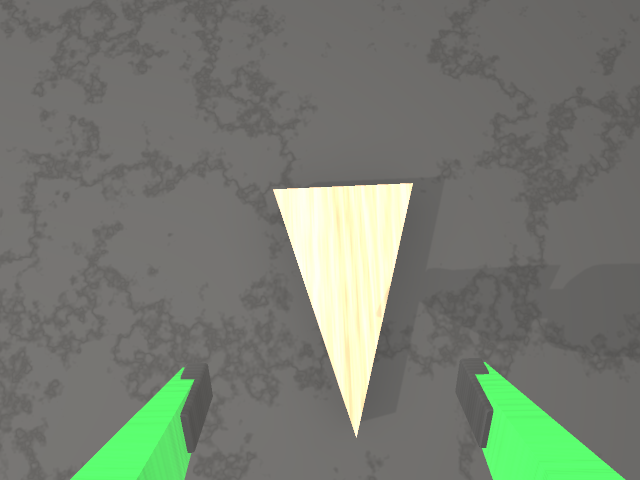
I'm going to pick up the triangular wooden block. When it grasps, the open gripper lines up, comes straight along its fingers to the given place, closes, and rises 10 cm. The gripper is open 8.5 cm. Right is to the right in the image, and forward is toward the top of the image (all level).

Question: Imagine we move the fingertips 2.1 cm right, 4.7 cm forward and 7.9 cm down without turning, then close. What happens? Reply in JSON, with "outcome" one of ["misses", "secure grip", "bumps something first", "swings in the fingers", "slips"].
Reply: {"outcome": "secure grip"}

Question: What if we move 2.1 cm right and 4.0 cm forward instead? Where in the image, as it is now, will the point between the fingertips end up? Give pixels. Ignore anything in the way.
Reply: (393, 262)

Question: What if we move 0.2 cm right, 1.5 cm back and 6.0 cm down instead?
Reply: (335, 383)
